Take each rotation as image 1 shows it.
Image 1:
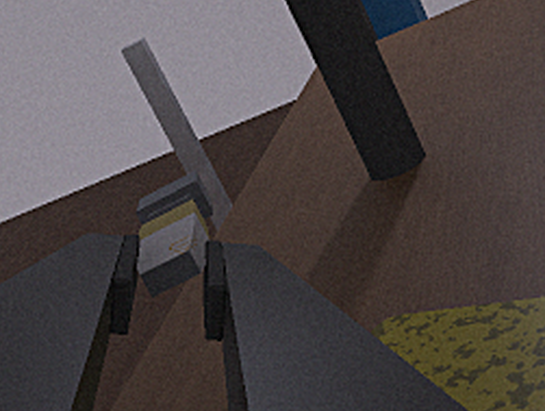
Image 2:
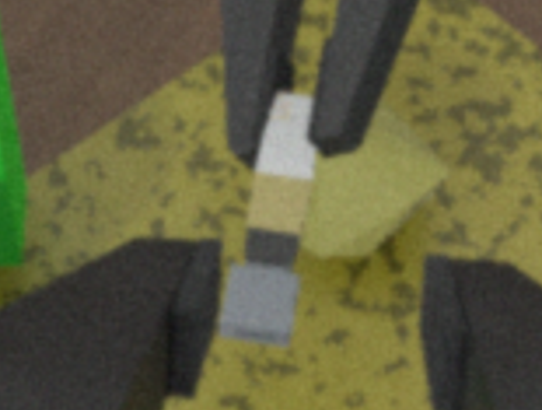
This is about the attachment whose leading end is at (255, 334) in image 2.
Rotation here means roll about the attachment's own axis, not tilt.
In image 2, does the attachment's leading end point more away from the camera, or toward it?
toward
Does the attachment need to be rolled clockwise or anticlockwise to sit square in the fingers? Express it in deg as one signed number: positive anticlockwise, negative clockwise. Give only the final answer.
-32
